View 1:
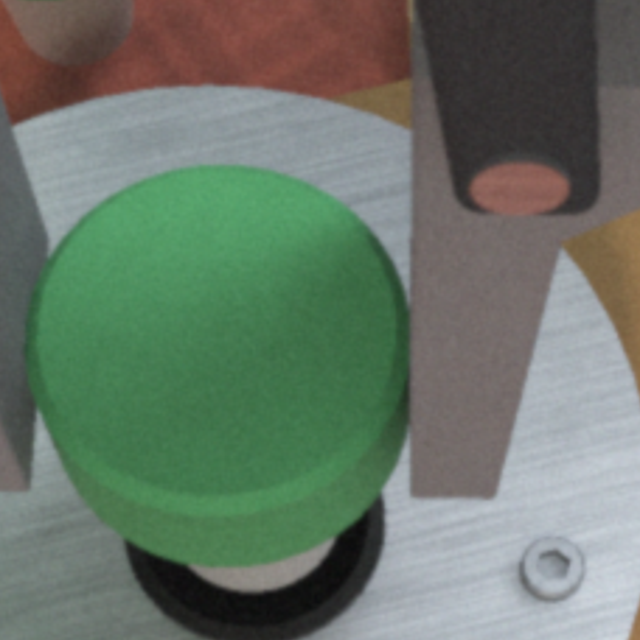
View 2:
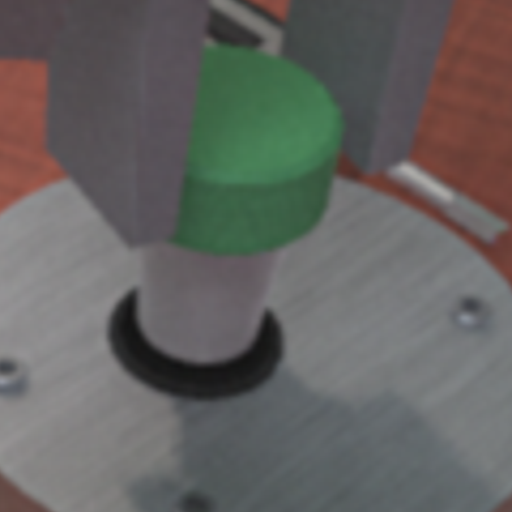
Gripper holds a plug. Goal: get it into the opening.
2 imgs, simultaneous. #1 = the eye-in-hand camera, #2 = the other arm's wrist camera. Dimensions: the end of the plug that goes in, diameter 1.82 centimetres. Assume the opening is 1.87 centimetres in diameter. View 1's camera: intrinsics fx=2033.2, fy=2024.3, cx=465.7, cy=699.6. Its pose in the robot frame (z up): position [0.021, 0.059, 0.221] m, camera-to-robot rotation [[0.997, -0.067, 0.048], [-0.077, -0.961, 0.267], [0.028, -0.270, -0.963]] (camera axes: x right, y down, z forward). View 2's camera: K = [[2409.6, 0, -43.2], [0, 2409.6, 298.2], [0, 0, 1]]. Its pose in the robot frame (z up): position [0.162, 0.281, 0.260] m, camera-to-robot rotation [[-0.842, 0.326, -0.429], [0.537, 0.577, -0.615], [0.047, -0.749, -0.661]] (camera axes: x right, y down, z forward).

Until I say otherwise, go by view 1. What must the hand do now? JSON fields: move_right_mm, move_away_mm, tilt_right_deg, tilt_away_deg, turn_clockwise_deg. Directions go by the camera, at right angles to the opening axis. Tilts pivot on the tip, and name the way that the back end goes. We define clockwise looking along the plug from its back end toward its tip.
{"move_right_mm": -0.1, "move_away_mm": -0.1, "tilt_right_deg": 0, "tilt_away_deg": 0, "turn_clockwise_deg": 0}
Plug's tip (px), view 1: (253, 508)
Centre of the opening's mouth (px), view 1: (254, 518)
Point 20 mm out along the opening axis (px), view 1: (234, 420)
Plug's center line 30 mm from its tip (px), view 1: (220, 346)
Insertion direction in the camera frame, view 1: [-0.03, 0.27, 0.96]
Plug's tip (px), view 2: (197, 322)
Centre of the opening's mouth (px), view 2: (196, 332)
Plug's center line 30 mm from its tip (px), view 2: (227, 124)
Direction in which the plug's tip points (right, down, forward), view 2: [-0.05, 0.75, 0.66]
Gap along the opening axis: 2 mm
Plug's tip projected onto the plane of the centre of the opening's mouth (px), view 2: (196, 333)
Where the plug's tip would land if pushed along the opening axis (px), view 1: (255, 516)
